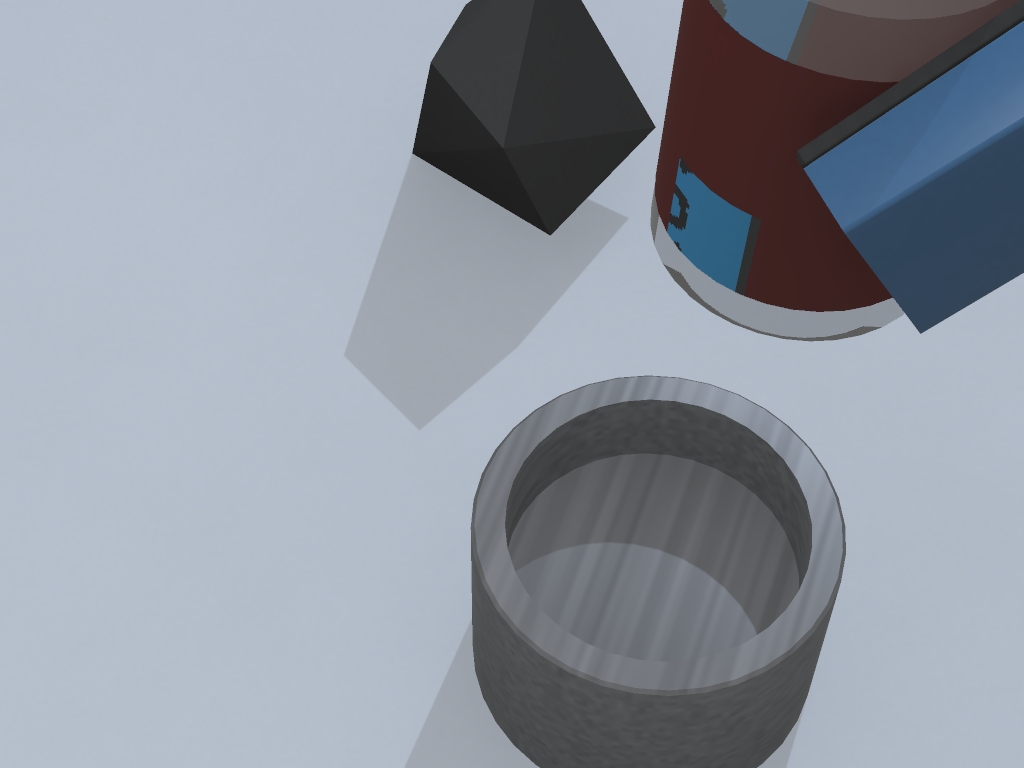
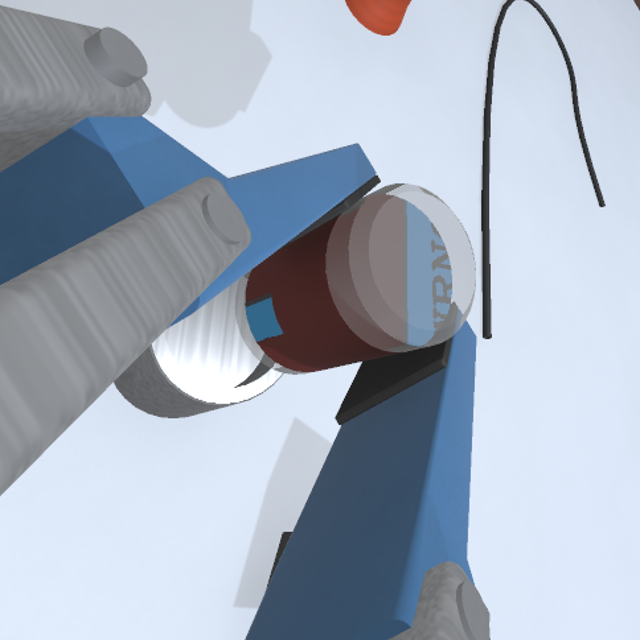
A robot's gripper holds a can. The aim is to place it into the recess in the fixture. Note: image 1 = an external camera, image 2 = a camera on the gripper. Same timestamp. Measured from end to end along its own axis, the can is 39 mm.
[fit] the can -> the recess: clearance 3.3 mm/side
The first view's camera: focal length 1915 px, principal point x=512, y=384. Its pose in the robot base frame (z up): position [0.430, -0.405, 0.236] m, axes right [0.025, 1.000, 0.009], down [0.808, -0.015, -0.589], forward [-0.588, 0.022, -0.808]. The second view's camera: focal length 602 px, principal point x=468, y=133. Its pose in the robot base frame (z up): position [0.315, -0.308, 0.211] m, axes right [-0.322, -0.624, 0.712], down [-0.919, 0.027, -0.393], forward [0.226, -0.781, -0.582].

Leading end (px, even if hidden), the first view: x=790, y=244
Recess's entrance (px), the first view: x=658, y=524
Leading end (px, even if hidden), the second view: x=293, y=305
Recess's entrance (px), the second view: x=231, y=318
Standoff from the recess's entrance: 40 mm
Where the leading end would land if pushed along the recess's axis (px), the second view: x=199, y=345
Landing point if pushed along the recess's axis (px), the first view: x=741, y=492

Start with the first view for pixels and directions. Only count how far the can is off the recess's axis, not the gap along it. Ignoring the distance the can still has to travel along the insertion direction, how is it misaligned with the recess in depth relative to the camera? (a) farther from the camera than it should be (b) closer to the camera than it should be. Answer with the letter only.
a

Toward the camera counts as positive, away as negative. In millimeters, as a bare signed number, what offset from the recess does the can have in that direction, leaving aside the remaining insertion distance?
-6

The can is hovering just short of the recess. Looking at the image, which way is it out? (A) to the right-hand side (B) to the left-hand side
A

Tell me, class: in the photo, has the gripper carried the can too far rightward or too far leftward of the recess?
It has carried it too far rightward.

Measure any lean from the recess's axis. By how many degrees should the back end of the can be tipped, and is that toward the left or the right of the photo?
2°, toward the left.

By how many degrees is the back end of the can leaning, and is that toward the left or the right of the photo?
2°, toward the right.

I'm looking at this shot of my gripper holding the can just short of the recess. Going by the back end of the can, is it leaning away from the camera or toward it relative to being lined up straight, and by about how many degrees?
Away from the camera, 2°

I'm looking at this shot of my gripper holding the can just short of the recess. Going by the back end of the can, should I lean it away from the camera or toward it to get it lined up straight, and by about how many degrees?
Toward the camera, 2°
